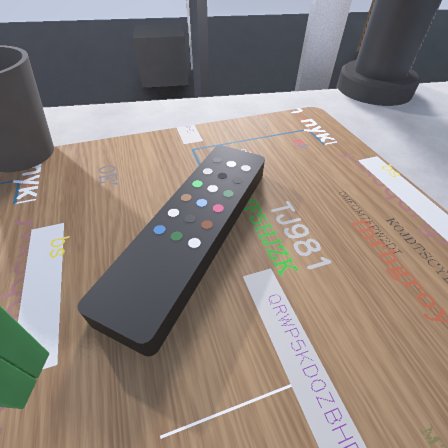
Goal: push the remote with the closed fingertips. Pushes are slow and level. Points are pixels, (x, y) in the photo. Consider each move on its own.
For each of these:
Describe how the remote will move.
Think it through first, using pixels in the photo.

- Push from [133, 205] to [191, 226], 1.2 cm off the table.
Center of mass: [193, 223]
Looking along the push, its line passes 0.5 cm right of the center of mass.
Pushing on the right turns it counterclockwise.
Answer: It slides, and turns counterclockwise by about 20° (seen from above).

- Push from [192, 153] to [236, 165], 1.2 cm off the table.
Center of mass: [193, 223]
Looking along the push, its line passes 6.7 cm left of the center of mass.
Pushing on the left turns it clockwise.
Answer: It slides, and turns clockwise by about 20° (seen from above).

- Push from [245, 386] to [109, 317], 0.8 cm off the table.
Center of mass: [193, 223]
Looking along the push, its line passes 7.5 cm left of the center of mass.
Pushing on the left turns it clockwise.
Answer: It slides, and turns clockwise by about 20° (seen from above).

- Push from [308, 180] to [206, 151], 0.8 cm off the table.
Center of mass: [193, 223]
Looking along the push, its line passes 7.9 cm right of the center of mass.
Pushing on the right turns it counterclockwise.
Answer: It slides, and turns counterclockwise by about 30° (seen from above).

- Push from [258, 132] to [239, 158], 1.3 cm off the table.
Center of mass: [193, 223]
The line of the push goes through the center of mass.
That leaves almost no lever to turn it.
Answer: It slides along with almost no turn.

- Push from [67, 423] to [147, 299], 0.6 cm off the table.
Center of mass: [193, 223]
Looking along the push, its line passes 0.1 cm right of the center of mass.
That leaves almost no lever to turn it.
Answer: It slides along with almost no turn.

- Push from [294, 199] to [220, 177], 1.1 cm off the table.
Center of mass: [193, 223]
Looking along the push, its line passes 4.8 cm right of the center of mass.
Pushing on the right turns it counterclockwise.
Answer: It slides, and turns counterclockwise by about 20° (seen from above).

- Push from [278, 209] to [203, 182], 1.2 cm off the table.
Center of mass: [193, 223]
Looking along the push, its line passes 3.6 cm right of the center of mass.
Pushing on the right turns it counterclockwise.
Answer: It slides, and turns counterclockwise by about 30° (seen from above).
